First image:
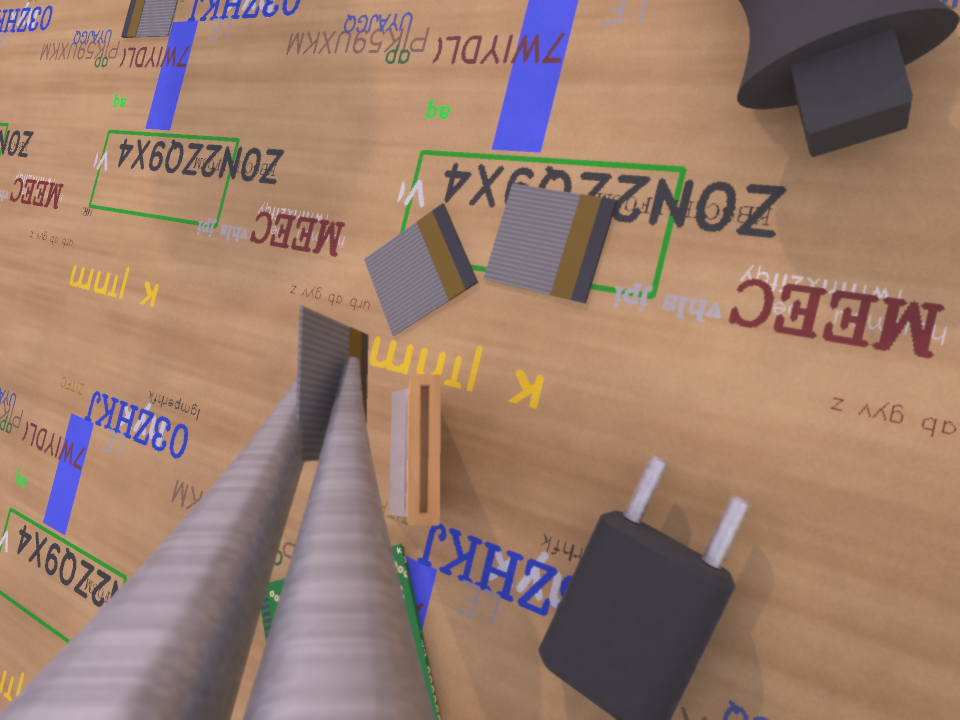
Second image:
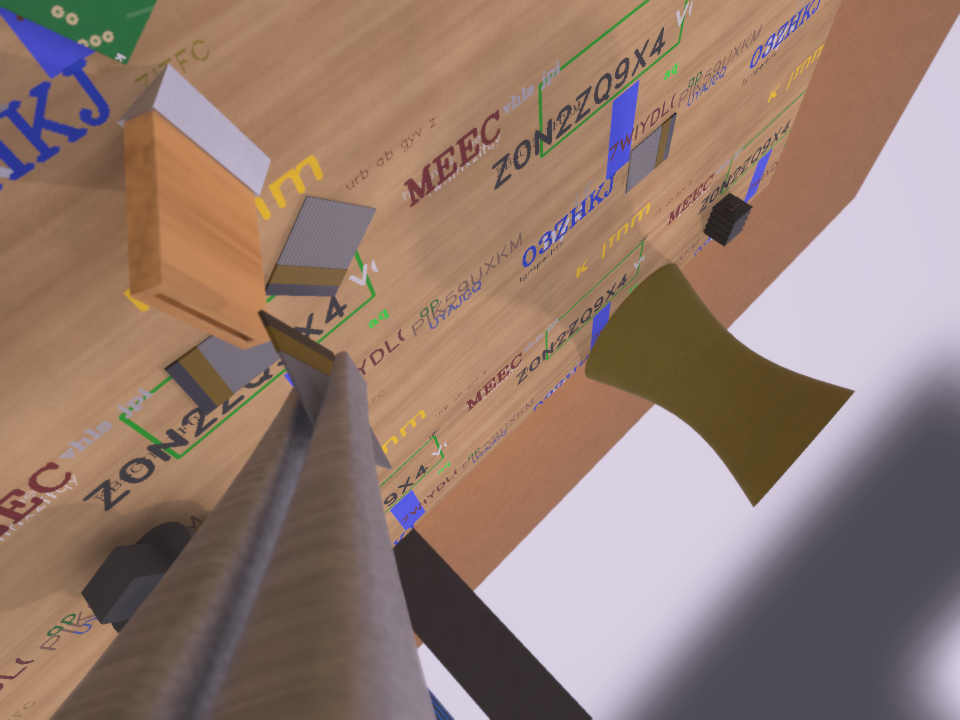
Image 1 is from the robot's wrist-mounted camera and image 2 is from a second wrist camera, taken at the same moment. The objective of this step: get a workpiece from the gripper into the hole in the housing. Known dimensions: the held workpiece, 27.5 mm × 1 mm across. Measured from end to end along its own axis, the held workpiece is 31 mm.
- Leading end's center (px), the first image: [365, 396]
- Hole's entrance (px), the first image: [424, 448]
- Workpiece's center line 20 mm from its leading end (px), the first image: [325, 388]
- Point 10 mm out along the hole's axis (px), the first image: [425, 447]
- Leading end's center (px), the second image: [298, 333]
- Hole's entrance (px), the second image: [207, 320]
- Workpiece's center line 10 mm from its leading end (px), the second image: [317, 371]
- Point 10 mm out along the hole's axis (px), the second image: [211, 367]
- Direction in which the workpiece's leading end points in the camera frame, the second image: [-0.49, -0.78, 0.40]
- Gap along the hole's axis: 3.3 mm
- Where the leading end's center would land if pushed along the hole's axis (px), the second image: [296, 319]
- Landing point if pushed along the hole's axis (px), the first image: [365, 398]
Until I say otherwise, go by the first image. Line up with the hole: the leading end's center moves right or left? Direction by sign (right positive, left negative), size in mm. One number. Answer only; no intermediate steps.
13.2
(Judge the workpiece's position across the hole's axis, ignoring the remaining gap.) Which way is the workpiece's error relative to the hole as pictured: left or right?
Left
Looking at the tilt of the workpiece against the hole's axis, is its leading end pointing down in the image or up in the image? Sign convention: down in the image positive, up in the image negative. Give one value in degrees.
-1
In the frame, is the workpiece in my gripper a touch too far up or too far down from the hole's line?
up
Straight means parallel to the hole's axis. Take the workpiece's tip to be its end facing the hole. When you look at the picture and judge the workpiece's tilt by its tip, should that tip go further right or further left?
The tip should go further left.
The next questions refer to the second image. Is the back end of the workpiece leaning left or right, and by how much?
Right, 15°
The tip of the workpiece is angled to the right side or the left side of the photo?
It is angled to the left side.
